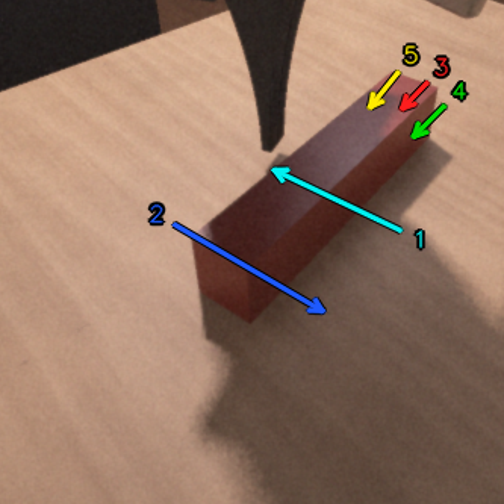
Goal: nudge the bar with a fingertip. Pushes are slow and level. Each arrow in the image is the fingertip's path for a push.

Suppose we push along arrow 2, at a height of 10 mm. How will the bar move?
It slides, and turns counterclockwise by about 30° (seen from above).
